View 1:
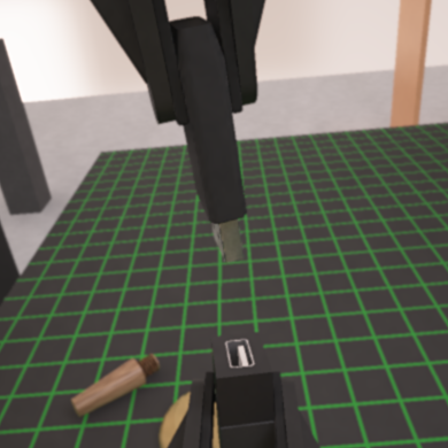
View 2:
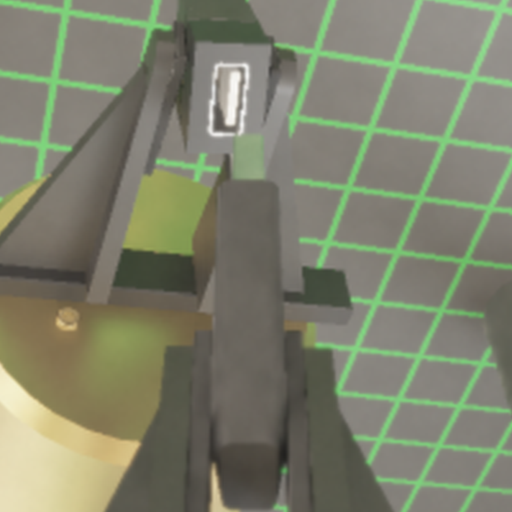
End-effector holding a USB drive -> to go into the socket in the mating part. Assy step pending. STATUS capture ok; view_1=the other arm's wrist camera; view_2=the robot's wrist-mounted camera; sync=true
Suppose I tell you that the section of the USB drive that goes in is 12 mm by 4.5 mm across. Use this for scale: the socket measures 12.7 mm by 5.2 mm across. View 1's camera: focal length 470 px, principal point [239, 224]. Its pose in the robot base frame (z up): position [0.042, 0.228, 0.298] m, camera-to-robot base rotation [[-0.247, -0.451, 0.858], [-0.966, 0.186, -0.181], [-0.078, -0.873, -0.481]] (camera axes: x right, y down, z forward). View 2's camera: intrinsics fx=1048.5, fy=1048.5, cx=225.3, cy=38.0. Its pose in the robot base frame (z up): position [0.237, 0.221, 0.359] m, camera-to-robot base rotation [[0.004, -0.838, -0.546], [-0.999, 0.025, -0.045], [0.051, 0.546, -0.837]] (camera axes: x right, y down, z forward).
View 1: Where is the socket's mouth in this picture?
[239, 352]
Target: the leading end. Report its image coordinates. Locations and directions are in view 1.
[228, 247]
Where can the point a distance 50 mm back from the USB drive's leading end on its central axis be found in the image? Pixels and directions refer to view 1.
[189, 24]
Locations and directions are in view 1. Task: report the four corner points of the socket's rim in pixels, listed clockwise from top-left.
[226, 341], [246, 339], [253, 364], [231, 367]
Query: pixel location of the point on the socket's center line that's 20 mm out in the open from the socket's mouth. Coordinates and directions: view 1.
[234, 278]
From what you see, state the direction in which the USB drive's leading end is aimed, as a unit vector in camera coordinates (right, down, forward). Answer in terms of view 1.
[0.13, 0.84, 0.52]
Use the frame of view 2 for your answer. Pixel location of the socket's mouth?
[228, 99]
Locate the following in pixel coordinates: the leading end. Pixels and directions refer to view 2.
[248, 164]
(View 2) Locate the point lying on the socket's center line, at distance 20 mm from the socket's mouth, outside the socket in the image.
[246, 148]
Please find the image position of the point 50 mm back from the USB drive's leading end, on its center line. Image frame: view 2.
[248, 474]
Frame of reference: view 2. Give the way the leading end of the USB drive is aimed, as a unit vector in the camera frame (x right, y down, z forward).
[0.02, -0.58, 0.82]
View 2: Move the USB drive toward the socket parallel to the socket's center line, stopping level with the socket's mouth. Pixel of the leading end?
[223, 95]
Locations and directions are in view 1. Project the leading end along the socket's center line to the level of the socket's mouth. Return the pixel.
[235, 351]
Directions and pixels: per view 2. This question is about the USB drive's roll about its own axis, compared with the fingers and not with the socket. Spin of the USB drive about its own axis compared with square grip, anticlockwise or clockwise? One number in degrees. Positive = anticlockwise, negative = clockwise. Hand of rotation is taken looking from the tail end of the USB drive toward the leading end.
0
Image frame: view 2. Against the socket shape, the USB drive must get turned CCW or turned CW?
CW
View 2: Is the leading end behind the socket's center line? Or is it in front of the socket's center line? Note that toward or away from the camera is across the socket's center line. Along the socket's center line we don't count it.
In front
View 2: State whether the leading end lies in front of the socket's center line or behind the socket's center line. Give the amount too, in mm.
In front, 1 mm
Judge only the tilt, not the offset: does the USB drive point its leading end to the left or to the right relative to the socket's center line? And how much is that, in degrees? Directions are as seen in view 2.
Right, 13°
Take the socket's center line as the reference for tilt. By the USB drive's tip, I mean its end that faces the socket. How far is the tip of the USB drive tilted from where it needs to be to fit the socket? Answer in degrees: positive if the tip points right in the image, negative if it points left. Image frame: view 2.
+13°
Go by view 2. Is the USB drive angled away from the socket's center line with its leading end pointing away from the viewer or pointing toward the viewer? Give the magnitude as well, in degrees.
Toward, 13°
